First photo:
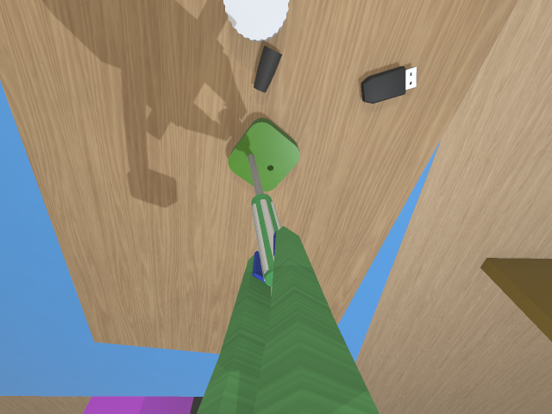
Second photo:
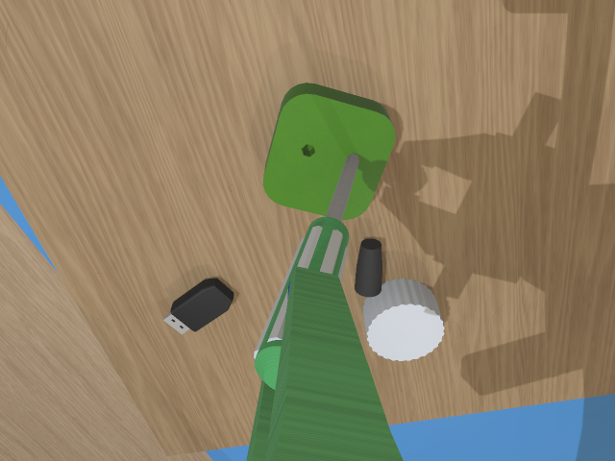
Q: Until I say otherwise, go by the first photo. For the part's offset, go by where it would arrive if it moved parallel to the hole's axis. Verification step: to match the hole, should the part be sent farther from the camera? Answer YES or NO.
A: YES

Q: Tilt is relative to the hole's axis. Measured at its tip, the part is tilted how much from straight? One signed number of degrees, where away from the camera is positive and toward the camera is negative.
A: -5°

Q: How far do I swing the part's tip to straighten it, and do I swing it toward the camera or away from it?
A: 5°, away from the camera

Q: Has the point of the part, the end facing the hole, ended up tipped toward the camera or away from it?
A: Toward the camera

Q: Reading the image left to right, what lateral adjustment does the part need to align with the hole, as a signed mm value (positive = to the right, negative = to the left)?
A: +18 mm

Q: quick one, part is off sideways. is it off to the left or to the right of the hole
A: to the left

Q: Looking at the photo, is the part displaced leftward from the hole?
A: Yes

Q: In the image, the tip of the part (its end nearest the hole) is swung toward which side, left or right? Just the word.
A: left
